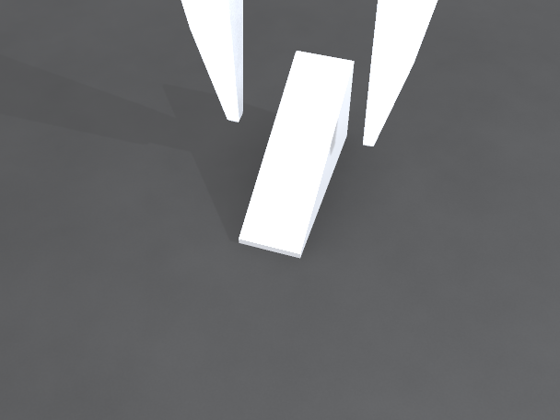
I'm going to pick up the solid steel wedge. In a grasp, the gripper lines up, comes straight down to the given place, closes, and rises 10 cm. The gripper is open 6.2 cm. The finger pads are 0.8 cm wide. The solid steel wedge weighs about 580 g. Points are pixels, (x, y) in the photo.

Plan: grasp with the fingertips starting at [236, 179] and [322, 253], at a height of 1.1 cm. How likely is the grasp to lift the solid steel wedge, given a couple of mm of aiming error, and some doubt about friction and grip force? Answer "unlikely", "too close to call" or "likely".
unlikely
